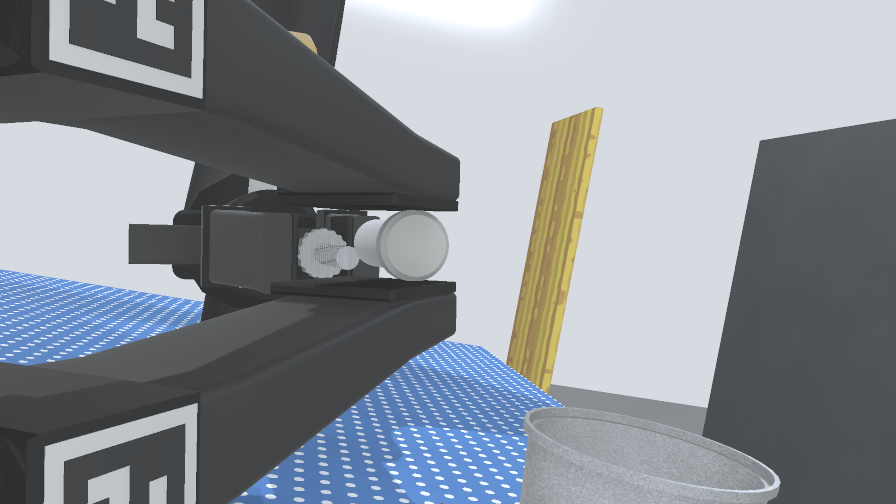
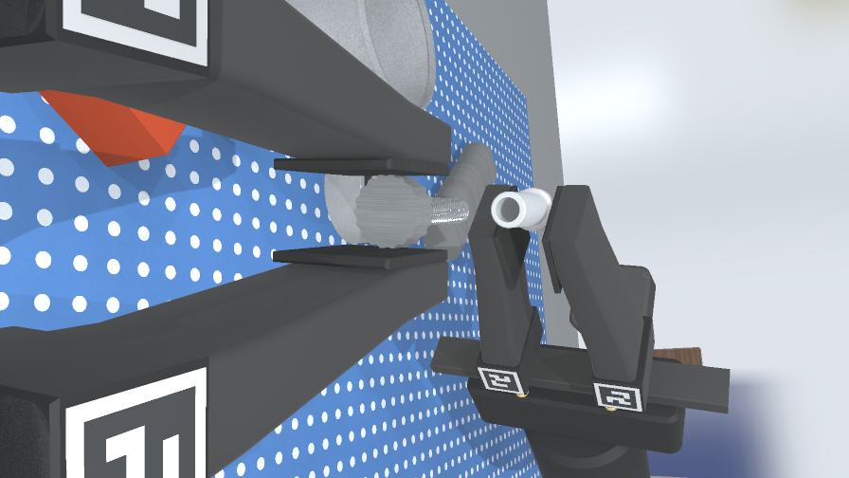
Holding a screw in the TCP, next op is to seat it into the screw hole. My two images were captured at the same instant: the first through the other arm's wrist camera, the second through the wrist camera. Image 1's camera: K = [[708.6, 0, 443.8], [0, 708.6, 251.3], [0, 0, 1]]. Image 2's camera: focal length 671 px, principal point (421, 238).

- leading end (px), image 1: (348, 258)
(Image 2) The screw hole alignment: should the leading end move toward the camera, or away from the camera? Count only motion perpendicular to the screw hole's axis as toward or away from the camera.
toward
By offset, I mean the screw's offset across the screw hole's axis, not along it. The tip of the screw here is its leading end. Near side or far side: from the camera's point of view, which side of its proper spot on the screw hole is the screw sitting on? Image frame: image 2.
Far side
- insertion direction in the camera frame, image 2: [0.43, -0.04, 0.90]
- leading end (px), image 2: (458, 210)
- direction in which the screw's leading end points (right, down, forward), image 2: [0.43, -0.04, 0.90]
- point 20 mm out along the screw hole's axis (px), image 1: (354, 241)
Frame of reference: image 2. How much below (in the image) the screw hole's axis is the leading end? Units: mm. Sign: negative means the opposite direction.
0.1
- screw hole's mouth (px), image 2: (507, 209)
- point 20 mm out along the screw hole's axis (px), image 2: (481, 210)
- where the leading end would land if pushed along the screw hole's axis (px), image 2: (492, 210)
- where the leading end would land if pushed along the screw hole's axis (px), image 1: (374, 262)
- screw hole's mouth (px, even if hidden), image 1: (376, 242)
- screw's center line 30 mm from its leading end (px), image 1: (324, 253)
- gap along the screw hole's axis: 24.6 mm
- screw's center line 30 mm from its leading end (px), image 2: (401, 211)
